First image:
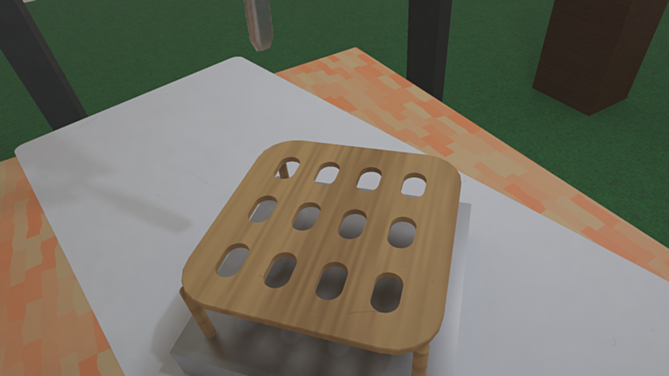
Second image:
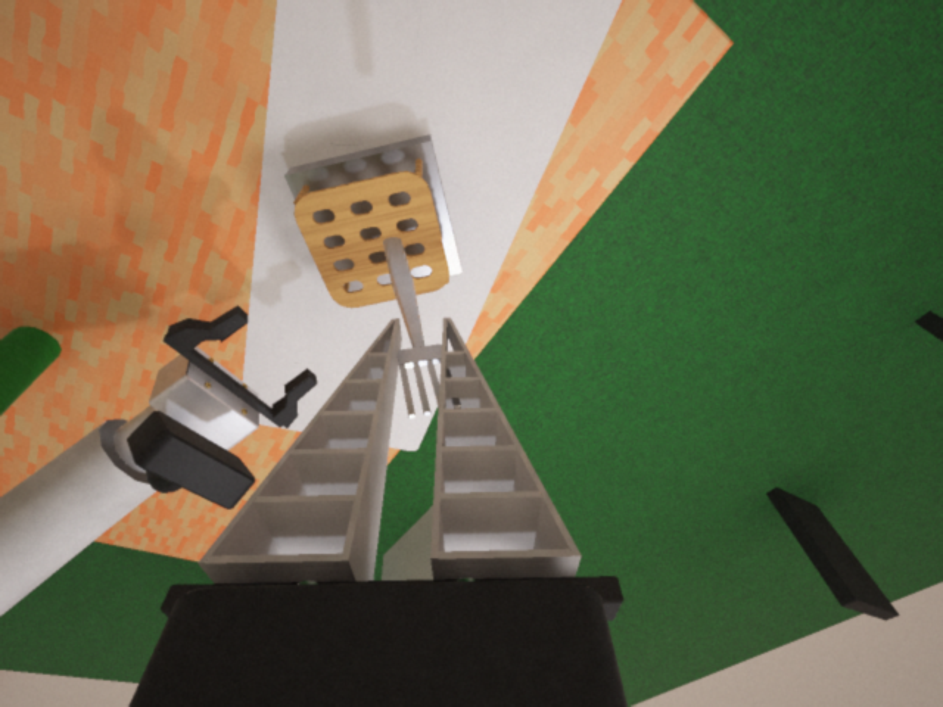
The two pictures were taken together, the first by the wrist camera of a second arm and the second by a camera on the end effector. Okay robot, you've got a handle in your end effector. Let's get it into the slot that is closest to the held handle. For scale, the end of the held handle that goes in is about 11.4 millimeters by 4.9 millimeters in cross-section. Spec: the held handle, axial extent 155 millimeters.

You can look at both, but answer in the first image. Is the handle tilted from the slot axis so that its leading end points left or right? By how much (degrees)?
Left, 4°

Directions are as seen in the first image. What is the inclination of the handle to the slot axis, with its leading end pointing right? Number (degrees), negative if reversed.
-4

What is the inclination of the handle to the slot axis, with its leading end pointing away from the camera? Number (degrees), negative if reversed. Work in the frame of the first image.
-9

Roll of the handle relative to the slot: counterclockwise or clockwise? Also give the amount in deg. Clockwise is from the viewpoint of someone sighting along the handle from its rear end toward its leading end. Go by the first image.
Clockwise, 11°

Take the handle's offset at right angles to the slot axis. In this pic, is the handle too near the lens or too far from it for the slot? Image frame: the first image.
Too near
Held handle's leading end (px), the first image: (263, 48)
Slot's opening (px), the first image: (287, 167)
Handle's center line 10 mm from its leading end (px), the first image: (259, 21)
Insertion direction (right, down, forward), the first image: [0.09, 0.74, 0.67]
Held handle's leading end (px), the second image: (391, 239)
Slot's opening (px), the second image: (399, 199)
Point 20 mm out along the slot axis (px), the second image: (397, 210)
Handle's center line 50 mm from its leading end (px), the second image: (400, 275)
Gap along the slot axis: 61 mm
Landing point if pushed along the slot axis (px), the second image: (396, 202)
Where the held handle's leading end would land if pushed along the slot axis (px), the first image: (288, 171)
